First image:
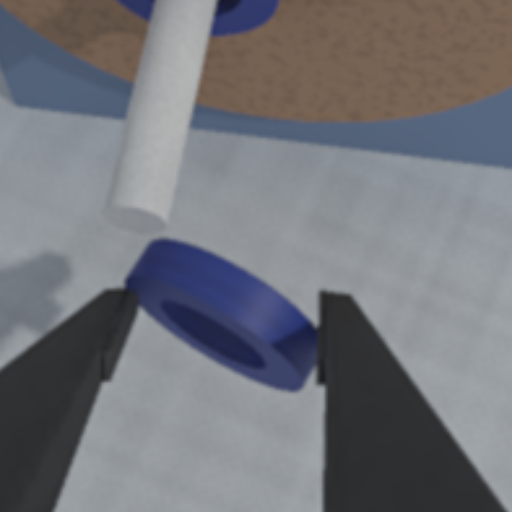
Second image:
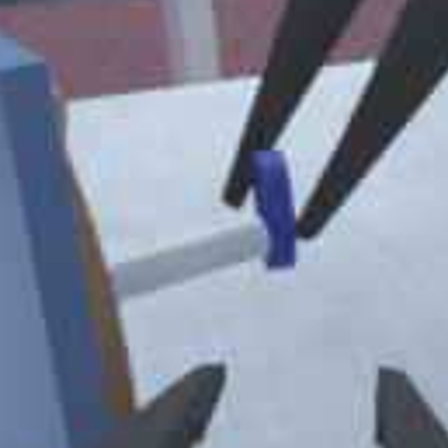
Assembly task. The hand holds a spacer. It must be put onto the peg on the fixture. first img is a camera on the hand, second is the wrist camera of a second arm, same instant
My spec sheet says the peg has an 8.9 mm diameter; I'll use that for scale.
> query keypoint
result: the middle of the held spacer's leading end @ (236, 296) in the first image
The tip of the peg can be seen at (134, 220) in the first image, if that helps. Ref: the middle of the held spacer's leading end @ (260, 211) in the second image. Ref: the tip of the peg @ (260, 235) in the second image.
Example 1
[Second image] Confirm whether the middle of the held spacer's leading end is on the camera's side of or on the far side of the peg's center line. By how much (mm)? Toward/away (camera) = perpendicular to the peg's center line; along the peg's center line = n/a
far side, 14.8 mm

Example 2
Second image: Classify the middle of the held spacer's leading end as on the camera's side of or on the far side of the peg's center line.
far side

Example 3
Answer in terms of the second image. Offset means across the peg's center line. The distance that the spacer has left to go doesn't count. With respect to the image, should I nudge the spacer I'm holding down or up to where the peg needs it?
down

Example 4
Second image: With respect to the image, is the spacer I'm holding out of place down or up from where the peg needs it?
up

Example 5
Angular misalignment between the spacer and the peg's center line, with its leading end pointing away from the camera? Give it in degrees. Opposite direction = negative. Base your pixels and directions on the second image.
19

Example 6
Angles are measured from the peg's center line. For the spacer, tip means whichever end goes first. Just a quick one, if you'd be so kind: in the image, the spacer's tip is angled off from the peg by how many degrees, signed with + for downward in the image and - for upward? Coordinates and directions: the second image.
-10°

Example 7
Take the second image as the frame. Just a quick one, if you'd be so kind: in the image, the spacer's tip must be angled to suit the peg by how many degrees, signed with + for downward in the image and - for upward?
+10°
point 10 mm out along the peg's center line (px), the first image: (118, 288)
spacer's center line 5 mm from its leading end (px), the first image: (217, 328)
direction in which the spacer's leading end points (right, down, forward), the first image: [0.47, -0.77, 0.43]
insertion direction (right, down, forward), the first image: [0.12, -0.85, 0.50]
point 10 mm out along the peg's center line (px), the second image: (300, 223)
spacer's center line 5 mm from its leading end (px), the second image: (281, 209)
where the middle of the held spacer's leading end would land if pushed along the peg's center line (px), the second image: (228, 221)
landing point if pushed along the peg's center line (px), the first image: (247, 239)

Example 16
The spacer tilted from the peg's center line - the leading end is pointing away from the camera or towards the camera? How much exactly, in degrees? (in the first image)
towards, 5 deg

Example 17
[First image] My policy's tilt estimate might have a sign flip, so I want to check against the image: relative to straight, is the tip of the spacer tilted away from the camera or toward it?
The tip is tilted toward the camera.
